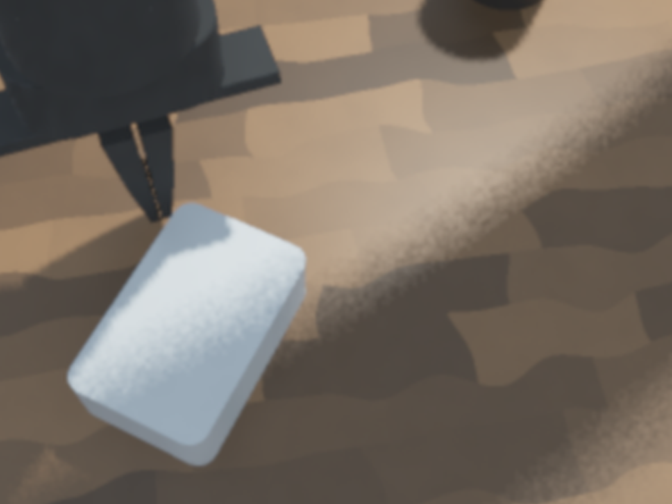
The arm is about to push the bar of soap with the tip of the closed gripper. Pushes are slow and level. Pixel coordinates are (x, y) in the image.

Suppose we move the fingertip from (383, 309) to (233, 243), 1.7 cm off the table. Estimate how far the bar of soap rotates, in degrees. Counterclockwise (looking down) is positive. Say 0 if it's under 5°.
32
